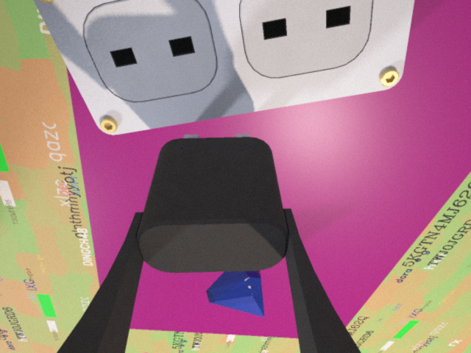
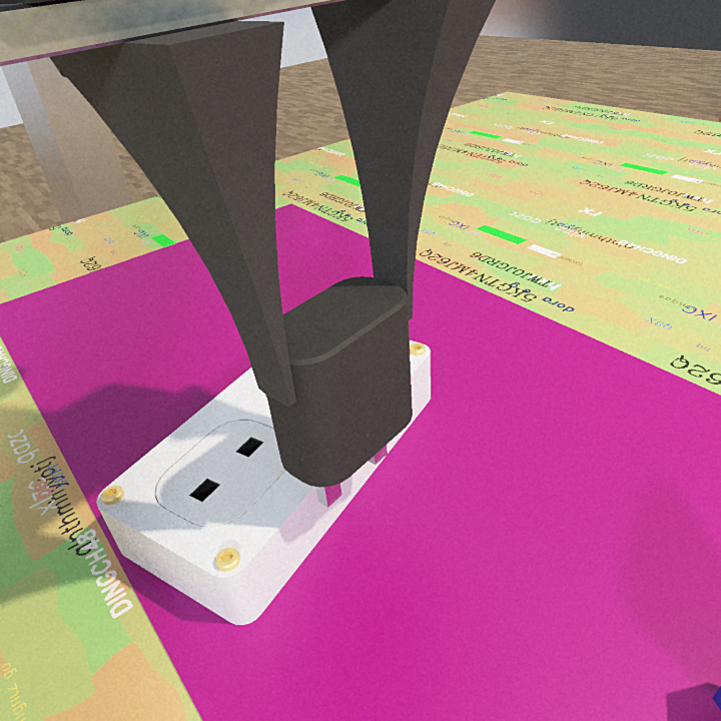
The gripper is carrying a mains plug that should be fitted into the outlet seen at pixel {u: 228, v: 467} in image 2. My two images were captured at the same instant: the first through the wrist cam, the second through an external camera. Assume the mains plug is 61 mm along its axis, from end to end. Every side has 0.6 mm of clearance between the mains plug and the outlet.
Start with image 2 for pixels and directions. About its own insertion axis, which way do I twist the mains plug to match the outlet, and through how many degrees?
Counterclockwise, through 9 degrees.

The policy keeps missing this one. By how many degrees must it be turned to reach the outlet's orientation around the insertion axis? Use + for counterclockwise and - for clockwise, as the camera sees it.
9°

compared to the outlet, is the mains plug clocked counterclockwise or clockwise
clockwise

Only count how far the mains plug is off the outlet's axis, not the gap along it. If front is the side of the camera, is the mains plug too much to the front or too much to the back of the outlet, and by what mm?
Too much to the front, 18.2 mm.

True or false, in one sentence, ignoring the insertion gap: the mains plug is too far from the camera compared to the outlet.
False, it is not too far from the camera.

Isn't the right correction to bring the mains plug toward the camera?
No

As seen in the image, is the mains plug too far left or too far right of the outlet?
Too far right
